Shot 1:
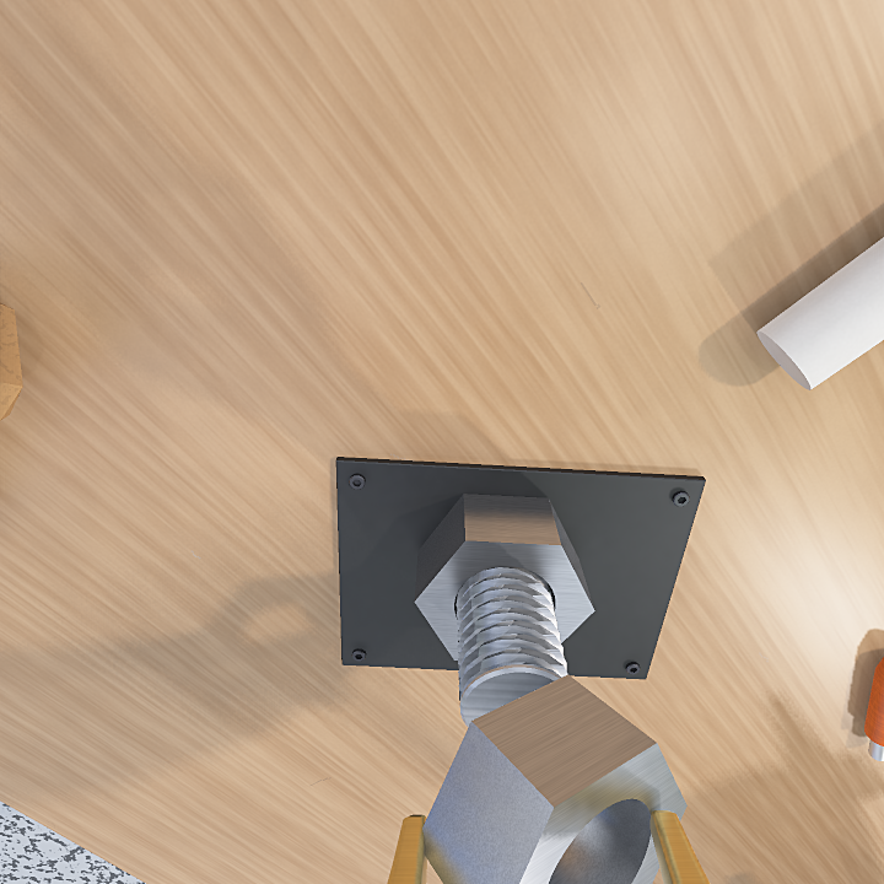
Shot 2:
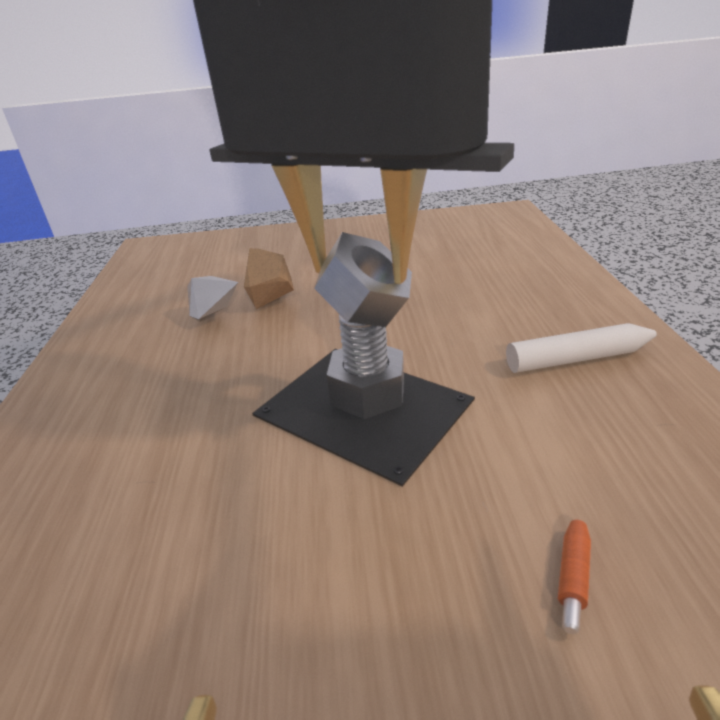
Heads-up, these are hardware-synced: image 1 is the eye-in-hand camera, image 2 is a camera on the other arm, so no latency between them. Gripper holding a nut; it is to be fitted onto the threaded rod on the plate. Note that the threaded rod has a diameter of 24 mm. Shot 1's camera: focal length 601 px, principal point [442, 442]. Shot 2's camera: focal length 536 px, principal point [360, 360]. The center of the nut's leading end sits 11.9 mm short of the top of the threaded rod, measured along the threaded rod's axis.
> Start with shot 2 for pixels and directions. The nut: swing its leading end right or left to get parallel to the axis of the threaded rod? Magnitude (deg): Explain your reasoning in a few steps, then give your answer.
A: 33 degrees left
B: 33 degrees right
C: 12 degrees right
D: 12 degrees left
Leading end at [353, 295]
20 mm back along its center line: [374, 264]
If it were straight, that would be at [350, 256]
The difference has a component of 23.8 px right
At about 2.19 px/mm, that's 23.8 / 2.19 = 10.9 mm
Its tail end leans asin(10.9 / 20) = 33° that way, so its leading end points left
Answer: B
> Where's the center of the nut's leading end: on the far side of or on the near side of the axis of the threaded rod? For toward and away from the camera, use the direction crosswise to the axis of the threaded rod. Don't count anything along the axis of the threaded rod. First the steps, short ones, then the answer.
Shot 2: leading end at [353, 295], threaded rod at [361, 313]
Shot 1: leading end at [517, 782], threaded rod at [517, 710]
Let g be the gap along the axis, d the offset away from shot 2's camera, and s the offset to the right in shot 2
s ≈ -3.4 mm
In shot 2 it looks 8.8 mm out along the axis: 0.87 g + 0.49 d = 8.8
In shot 1 it looks 12.1 mm out along the axis: 0.78 g - 0.55 d - 0.28 s = 12.1
Solving: g = 12.0 mm, d = -3.3 mm
Answer: near side
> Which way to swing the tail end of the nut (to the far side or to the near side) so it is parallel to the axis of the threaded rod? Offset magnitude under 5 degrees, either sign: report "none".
far side
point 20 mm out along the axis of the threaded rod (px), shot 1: [529, 810]
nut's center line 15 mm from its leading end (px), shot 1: [575, 844]
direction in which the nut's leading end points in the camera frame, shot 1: [-0.54, -0.23, 0.81]
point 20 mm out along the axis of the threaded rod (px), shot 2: [359, 276]
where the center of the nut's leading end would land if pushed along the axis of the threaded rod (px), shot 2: [355, 317]
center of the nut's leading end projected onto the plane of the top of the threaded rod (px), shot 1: [511, 726]
